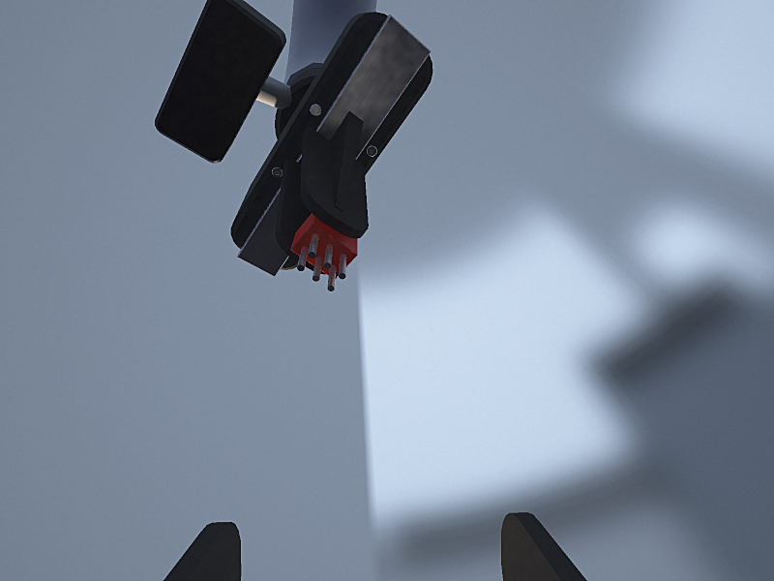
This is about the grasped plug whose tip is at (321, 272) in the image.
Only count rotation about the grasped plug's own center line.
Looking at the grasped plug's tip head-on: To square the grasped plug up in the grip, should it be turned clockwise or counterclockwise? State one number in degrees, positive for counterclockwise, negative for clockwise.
4.3
